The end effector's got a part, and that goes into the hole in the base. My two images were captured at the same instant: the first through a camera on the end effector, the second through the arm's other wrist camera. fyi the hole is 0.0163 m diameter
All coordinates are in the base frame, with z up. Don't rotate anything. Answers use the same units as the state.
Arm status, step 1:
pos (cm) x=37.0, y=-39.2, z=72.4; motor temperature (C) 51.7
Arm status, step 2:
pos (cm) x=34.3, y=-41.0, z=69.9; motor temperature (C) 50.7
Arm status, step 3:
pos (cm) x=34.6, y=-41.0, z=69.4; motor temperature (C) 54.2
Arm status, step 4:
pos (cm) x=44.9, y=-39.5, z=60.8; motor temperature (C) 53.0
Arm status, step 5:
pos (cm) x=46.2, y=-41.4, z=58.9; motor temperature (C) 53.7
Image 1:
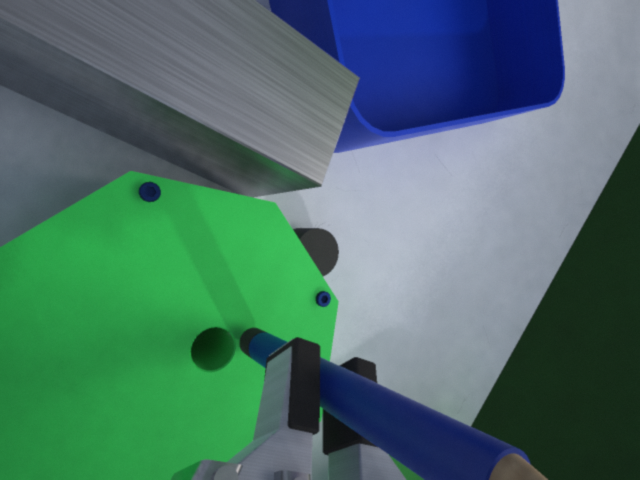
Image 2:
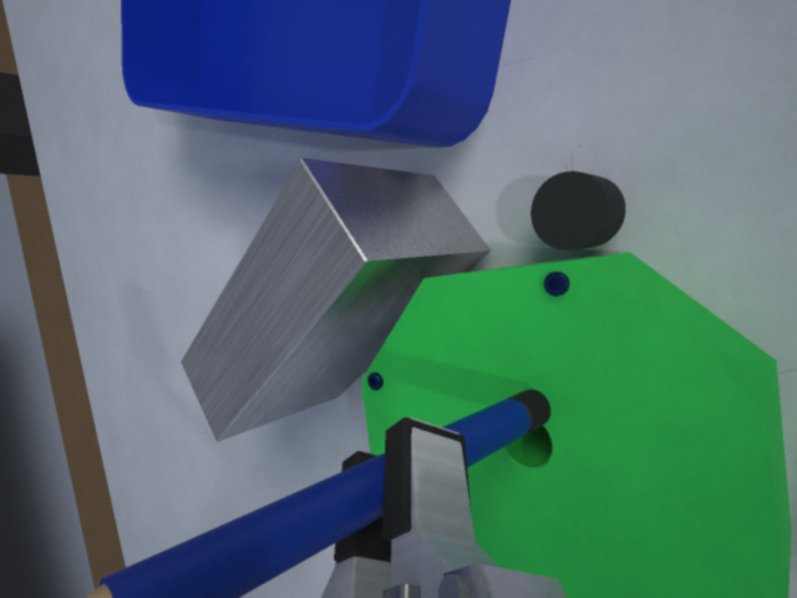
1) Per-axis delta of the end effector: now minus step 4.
x=1.3, y=-1.9, z=-1.9

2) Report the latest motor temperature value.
53.7 C
